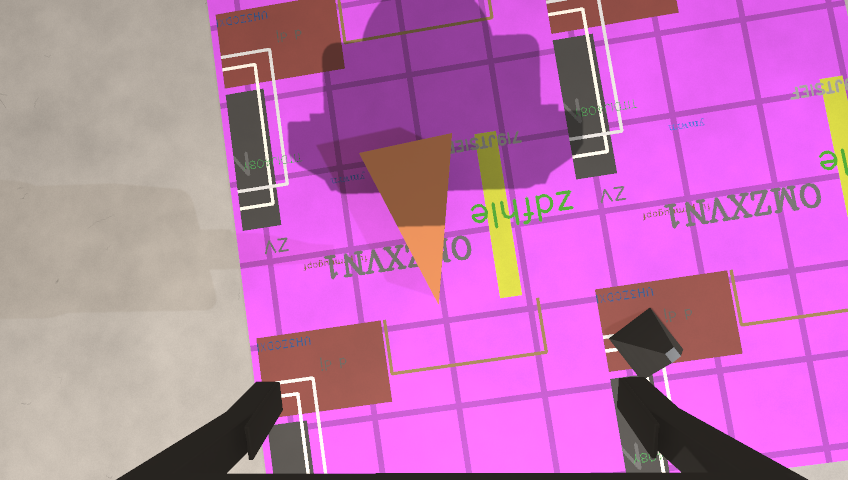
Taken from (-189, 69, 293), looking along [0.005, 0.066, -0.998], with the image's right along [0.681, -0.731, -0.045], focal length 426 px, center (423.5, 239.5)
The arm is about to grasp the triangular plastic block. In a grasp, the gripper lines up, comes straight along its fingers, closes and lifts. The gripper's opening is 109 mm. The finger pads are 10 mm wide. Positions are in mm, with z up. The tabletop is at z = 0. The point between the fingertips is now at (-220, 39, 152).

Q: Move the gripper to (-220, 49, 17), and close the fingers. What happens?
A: The fingers miss it, and close on air.

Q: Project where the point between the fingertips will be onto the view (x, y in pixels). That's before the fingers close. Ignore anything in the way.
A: (433, 316)

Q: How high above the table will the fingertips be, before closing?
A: 17 mm

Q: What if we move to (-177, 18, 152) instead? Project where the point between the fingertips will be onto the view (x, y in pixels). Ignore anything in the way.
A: (587, 341)

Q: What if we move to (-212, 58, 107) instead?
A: (426, 315)

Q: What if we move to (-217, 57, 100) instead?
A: (421, 325)

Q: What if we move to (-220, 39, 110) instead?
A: (445, 362)

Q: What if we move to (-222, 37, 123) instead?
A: (447, 379)

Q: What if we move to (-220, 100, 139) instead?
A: (324, 265)

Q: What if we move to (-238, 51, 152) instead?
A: (382, 408)

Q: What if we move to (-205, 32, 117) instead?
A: (483, 352)
